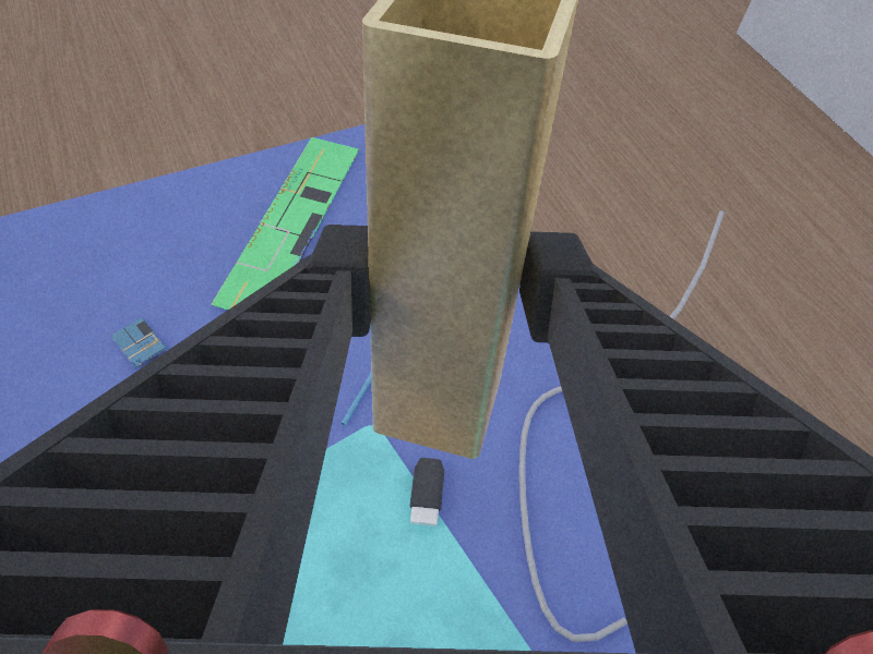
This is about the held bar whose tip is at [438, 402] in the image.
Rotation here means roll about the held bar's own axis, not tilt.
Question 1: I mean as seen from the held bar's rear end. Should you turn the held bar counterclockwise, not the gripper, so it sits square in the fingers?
yes

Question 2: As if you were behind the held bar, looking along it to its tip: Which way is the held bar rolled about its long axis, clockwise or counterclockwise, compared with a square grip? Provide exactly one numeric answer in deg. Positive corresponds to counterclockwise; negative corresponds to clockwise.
-15

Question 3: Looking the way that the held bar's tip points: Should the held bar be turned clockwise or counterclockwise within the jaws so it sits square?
counterclockwise
